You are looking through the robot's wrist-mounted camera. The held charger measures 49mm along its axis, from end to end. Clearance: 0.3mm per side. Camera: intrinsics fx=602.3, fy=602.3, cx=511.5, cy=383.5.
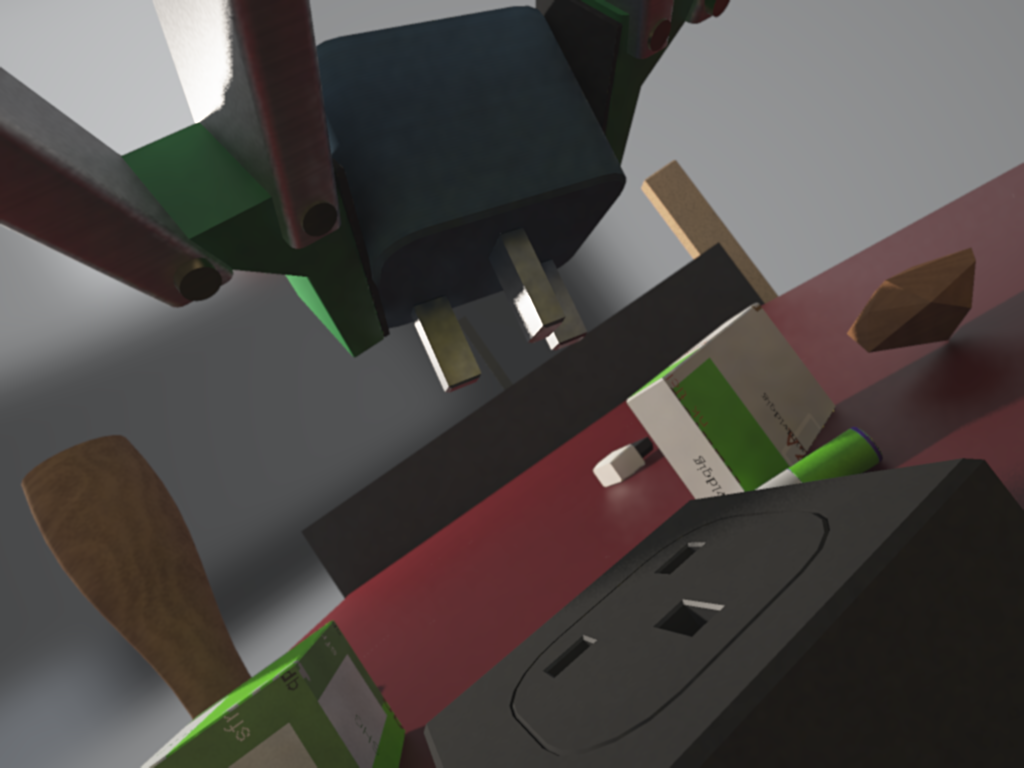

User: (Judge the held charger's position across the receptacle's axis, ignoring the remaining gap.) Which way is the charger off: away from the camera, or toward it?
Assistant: away
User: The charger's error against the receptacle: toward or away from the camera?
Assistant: Away
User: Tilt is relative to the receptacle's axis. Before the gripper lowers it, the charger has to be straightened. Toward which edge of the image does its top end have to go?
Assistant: Left
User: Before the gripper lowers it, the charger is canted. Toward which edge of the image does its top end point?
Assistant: Right
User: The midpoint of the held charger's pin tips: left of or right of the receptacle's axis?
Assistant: Right
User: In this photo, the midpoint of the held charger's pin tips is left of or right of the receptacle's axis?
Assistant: Right
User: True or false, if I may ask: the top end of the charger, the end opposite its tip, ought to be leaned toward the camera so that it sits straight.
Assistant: True
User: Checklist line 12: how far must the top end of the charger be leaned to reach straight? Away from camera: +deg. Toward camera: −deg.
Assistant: -3.2°
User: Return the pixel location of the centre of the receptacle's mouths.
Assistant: (657, 610)
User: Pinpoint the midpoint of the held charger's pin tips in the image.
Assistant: (533, 347)
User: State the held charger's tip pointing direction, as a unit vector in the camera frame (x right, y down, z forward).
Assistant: [0.41, 0.90, -0.13]
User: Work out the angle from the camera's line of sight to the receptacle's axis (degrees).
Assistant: 70.5
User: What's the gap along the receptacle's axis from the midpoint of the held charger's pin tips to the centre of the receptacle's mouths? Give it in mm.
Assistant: 39.4 mm
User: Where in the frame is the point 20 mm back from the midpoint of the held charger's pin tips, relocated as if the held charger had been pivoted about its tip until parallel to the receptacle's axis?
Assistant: (465, 251)
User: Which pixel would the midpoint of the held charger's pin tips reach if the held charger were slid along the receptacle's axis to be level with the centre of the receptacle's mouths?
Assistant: (674, 546)
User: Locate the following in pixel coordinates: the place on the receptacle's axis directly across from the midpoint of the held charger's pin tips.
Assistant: (484, 363)
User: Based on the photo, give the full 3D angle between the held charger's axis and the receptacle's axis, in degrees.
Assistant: 10.5
